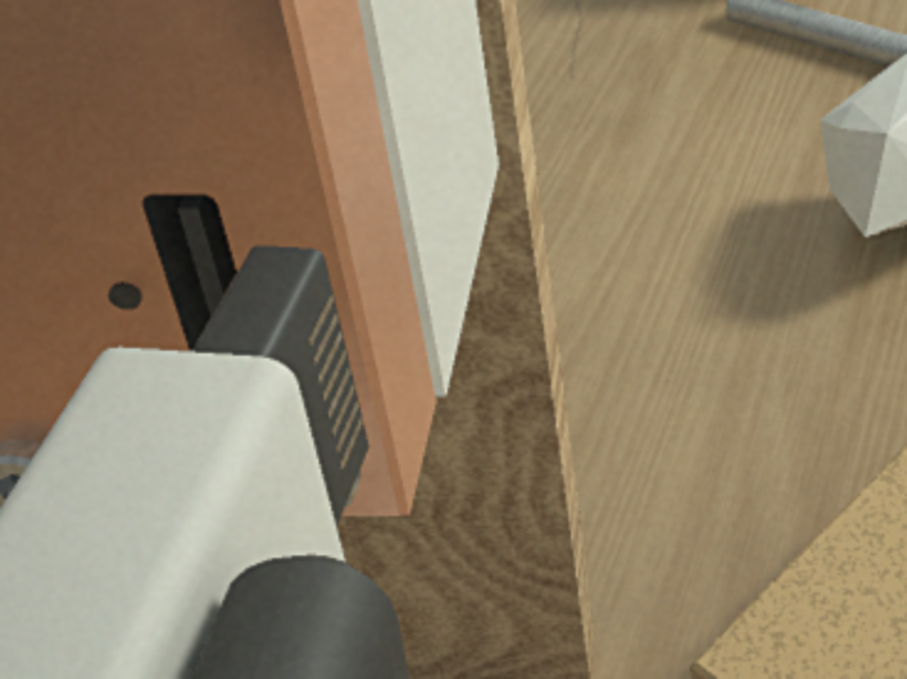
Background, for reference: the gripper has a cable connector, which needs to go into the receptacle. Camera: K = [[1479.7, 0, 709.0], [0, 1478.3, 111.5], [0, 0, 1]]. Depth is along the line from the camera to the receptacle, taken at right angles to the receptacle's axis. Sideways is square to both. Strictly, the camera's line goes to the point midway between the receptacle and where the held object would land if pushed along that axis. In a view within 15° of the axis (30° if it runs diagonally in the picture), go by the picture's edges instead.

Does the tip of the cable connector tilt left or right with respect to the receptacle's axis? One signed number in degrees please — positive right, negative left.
5.2
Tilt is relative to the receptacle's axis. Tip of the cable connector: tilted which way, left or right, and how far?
5.2° to the right
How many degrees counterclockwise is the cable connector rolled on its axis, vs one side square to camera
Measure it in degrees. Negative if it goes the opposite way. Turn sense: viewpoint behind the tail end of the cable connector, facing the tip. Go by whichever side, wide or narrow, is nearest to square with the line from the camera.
28.2
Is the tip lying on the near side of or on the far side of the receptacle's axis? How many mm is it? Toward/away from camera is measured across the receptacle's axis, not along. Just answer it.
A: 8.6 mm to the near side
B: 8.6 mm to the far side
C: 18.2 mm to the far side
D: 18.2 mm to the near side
A
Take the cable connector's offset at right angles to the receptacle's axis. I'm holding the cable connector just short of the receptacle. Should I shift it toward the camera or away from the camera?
I should shift it away from the camera.
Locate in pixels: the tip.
(313, 351)
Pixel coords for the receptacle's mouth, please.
(207, 293)
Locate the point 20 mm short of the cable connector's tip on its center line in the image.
(159, 672)
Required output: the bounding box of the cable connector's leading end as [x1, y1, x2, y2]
[249, 241, 372, 450]
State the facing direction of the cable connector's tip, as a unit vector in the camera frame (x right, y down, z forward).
[0.12, -0.57, 0.81]
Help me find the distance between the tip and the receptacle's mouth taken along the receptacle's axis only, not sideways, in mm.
9.9 mm
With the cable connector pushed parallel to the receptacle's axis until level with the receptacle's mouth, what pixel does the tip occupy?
(353, 234)
